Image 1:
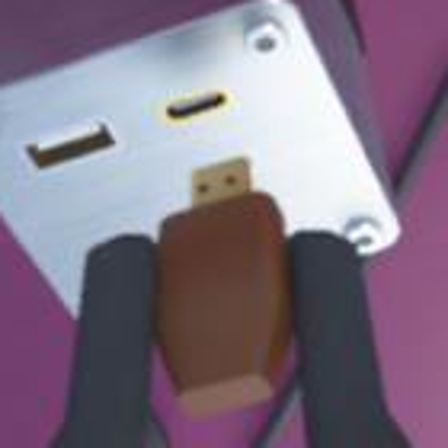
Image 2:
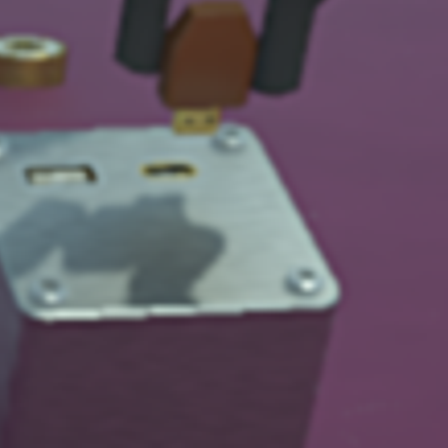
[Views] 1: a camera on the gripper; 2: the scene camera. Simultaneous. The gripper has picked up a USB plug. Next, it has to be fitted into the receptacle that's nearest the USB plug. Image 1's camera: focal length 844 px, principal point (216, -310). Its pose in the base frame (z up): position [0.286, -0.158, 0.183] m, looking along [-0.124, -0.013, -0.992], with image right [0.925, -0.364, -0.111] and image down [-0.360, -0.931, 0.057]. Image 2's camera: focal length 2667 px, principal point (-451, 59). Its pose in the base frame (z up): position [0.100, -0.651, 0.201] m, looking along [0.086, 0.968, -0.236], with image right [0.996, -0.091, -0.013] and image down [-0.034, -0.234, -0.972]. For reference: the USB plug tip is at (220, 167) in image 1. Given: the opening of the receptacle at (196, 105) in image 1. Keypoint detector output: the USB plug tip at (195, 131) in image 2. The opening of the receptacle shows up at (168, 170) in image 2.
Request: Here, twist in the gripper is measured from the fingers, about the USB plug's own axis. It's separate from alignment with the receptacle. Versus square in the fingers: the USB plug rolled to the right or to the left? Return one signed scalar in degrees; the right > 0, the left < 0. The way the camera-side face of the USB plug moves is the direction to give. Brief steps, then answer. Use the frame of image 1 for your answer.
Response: Across its tip, its midline runs from (191, 175) to (250, 158)
Square in the fingers, that would run from (188, 168) to (252, 166)
So it's rolled about 20° to the left
So: -20

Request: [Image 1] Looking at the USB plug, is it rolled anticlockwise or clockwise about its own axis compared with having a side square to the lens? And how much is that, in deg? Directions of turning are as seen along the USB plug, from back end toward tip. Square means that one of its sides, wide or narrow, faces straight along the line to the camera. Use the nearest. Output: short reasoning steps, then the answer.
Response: Across its tip, its midline runs from (191, 175) to (250, 158)
Square to the camera, that would run from (188, 168) to (252, 166)
So it's rolled about 21° anticlockwise
So: 21° anticlockwise

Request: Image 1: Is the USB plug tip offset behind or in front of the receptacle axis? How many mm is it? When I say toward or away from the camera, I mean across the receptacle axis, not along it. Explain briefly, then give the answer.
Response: Image 1: tip at (220, 167), receptacle at (196, 105)
Image 2: tip at (195, 131), receptacle at (168, 170)
Let g be the gap along the axis, d the offset away from image 1's camera, and s the offset to the right in image 1
s ≈ 3.2 mm
In image 1 it looks 7.2 mm out along the axis: 0.74 g + 0.67 d - 0.01 s = 7.2
In image 2 it looks 7.4 mm out along the axis: 0.83 g - 0.56 d = 7.4
Solving: g = 9.3 mm, d = 0.5 mm
So: 0.5 mm behind

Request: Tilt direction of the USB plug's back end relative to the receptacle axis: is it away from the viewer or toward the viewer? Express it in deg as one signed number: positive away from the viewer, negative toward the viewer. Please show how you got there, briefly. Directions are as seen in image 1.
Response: Tip at (220, 167)
20 mm back along its center line: (224, 335)
If it were straight, that would be at (224, 333)
The difference has a component of 2.5 px away from the viewer
At about 6.07 px/mm, that's 2.5 / 6.07 = 0.4 mm
Its back end leans asin(0.4 / 20) = 1° that way, so its tip points toward the viewer
So: 1
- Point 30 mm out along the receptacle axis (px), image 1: (194, 337)
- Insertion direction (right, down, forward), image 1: [-0.02, -0.37, 0.93]
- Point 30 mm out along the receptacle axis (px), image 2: (194, 26)
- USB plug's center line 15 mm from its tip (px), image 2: (208, 60)
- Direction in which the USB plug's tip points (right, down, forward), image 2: [-0.01, 0.83, 0.56]
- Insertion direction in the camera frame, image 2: [-0.02, 0.84, 0.55]
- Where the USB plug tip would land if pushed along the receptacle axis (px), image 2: (187, 175)
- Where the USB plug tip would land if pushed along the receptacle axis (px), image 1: (219, 107)
